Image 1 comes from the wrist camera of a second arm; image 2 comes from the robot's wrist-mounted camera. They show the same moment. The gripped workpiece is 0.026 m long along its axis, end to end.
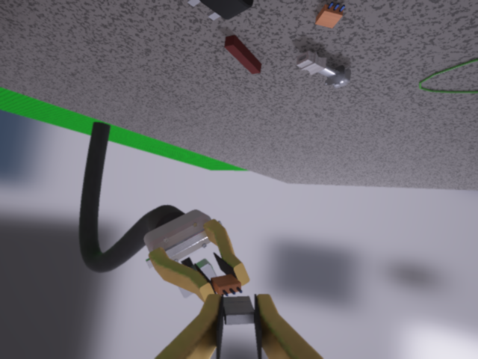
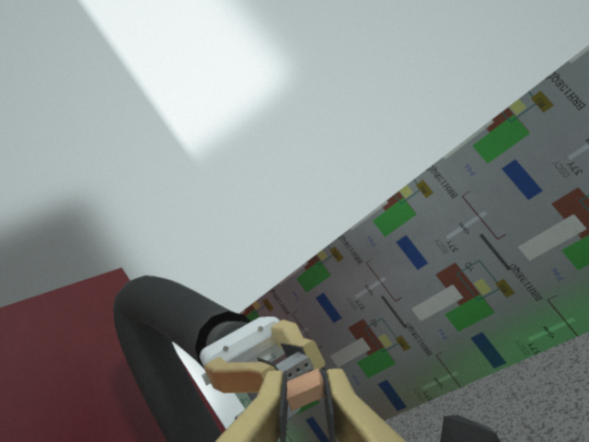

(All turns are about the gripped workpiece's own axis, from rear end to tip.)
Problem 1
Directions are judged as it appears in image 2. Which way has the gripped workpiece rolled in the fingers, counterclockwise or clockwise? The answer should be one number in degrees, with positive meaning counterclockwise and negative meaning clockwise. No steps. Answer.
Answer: +22
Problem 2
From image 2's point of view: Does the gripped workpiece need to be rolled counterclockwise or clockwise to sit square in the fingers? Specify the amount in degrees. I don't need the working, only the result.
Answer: clockwise, 22 degrees
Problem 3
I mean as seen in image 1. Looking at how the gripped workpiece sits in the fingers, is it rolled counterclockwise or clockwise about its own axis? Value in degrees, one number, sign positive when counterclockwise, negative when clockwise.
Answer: -22
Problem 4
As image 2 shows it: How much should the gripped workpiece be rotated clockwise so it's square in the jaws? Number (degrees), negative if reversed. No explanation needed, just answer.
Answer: +22
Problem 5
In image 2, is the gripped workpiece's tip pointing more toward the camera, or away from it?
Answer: away
